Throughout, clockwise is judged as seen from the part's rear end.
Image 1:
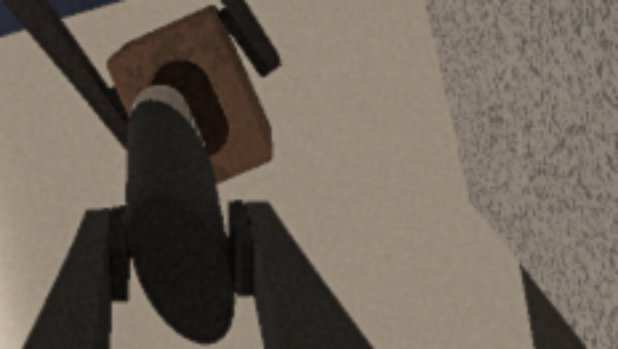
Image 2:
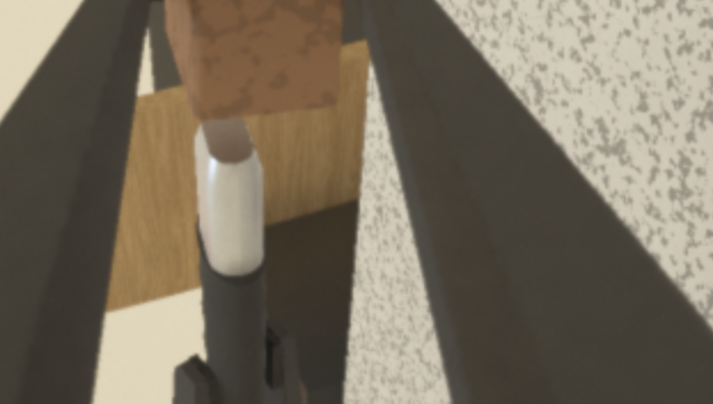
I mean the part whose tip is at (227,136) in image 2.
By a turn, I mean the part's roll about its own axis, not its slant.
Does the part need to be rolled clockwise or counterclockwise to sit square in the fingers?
Clockwise
